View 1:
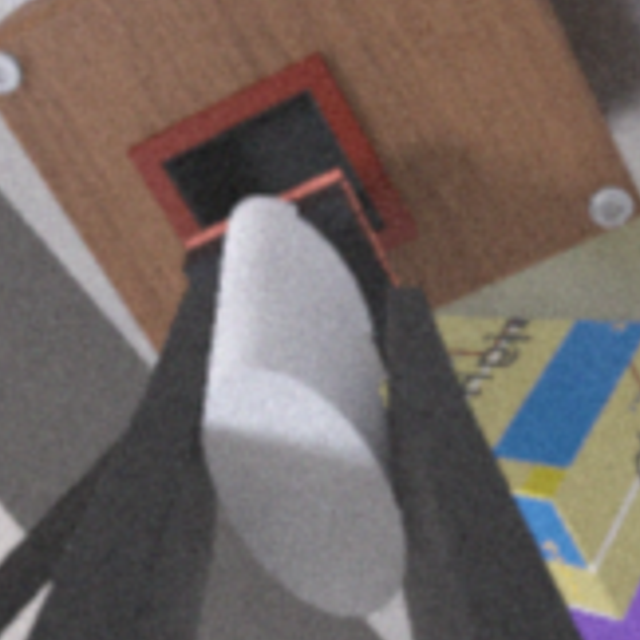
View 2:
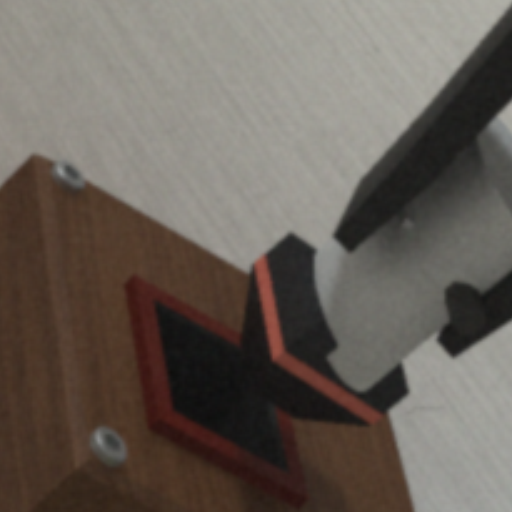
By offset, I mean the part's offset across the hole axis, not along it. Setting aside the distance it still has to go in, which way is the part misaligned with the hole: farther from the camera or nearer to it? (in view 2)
Nearer
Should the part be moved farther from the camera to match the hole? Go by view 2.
Yes
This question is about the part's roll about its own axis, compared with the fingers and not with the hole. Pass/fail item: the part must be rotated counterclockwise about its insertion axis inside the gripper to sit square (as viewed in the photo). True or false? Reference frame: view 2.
False
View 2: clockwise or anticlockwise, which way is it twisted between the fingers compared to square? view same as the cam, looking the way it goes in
anticlockwise
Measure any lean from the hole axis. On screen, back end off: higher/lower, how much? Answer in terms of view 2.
Lower, 2°
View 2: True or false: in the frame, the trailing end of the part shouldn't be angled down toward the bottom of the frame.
True
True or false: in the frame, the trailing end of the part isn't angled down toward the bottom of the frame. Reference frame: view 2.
False
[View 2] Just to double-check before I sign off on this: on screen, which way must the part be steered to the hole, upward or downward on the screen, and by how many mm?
Upward, 5 mm
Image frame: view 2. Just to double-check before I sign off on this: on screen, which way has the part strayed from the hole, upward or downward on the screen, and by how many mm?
Downward, 5 mm
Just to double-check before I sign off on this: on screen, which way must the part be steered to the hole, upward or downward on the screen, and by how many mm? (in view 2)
Upward, 5 mm
